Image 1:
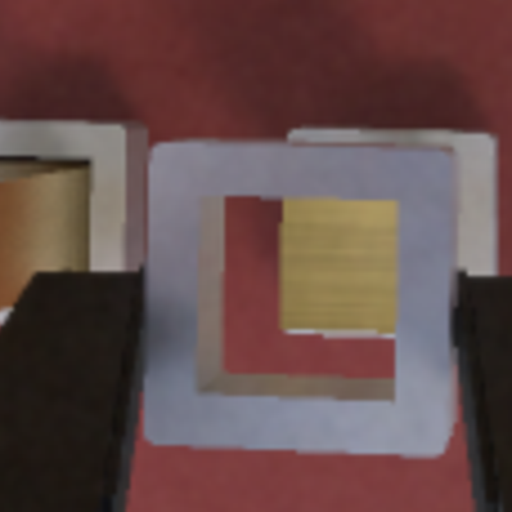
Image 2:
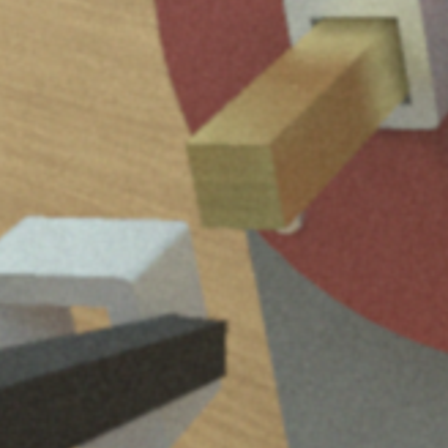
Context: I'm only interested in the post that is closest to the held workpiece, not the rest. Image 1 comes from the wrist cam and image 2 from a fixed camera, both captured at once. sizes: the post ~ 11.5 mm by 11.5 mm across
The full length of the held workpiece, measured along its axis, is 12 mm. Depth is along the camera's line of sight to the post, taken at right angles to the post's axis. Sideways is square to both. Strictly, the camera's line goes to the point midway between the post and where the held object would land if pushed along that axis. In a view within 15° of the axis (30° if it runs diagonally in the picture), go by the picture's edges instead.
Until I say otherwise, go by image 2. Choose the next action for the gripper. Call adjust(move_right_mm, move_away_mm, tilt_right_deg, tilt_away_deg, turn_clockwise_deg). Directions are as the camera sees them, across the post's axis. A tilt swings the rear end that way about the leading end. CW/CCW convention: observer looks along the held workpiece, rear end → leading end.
adjust(-0.3, -0.5, 0, 0, 0)

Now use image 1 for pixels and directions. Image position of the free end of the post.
[349, 263]

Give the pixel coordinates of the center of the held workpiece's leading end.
[315, 282]

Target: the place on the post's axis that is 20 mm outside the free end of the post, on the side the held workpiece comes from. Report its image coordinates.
[323, 282]

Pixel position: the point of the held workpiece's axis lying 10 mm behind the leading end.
[300, 295]

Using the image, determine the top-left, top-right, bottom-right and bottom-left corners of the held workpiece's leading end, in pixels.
[178, 138], [460, 145], [455, 431], [171, 419]

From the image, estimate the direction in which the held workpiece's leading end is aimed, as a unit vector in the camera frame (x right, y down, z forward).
[0.13, 0.06, 0.99]

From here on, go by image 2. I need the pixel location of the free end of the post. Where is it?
[235, 186]

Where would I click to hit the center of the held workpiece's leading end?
[123, 303]

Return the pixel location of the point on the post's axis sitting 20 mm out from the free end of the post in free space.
[154, 267]

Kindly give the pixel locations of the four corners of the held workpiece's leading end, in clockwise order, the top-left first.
[22, 216], [189, 219], [224, 390], [60, 381]

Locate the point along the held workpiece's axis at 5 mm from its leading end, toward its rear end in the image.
[99, 327]

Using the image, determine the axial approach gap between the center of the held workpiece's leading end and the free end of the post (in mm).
26.8

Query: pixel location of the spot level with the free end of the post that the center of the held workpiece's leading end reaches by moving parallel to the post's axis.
[234, 191]

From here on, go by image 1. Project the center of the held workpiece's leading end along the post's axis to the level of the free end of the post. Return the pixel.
[351, 256]
